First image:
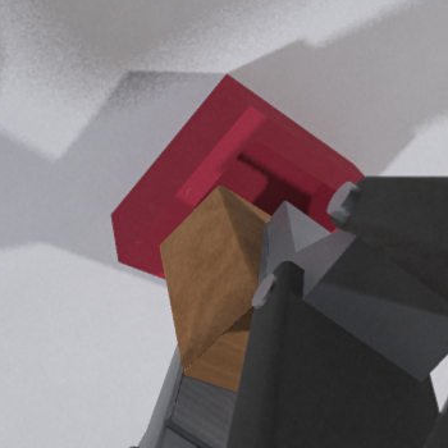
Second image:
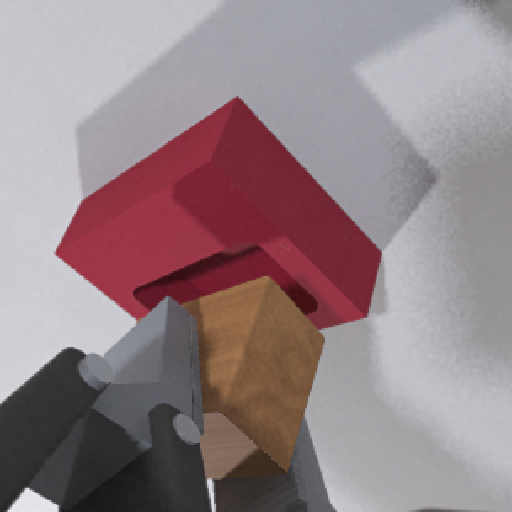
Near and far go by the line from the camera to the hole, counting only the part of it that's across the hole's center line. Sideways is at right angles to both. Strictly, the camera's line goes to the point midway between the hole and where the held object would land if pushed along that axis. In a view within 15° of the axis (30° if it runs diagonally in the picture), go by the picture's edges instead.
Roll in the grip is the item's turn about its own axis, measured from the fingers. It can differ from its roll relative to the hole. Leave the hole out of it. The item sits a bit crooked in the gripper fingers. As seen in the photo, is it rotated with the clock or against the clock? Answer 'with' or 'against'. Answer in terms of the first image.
with
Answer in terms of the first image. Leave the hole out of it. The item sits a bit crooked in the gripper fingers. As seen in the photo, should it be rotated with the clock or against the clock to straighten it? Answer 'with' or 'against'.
against
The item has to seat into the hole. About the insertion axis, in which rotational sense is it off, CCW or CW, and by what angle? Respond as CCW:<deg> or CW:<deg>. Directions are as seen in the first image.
CW:3
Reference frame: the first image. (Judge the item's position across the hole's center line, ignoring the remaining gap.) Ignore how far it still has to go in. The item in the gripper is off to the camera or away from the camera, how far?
To the camera, 9.4 mm.
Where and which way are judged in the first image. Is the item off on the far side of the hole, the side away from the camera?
No
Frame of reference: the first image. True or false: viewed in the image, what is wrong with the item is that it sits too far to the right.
False
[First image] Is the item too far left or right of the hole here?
left
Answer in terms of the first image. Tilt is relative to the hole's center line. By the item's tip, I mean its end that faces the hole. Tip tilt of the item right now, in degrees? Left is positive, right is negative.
-3°
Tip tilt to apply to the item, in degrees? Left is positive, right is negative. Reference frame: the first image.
+3°
